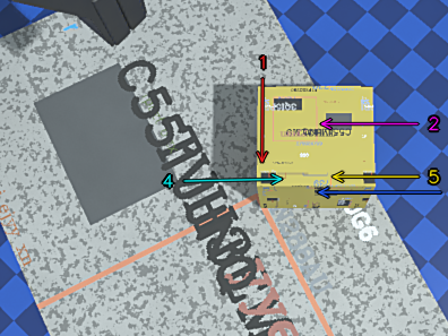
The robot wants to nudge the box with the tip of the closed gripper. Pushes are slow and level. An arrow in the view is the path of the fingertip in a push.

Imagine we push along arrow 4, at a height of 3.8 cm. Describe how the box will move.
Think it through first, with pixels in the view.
The push goes from (184, 181) to (281, 179).
In the view, it goes mostly right.
The center of mass is at (313, 150).
The push's line passes below the center of mass.
Pushing right, below the center of mass, turns it counterclockwise.
Answer: It slides, and turns counterclockwise by about 20° (seen from above).
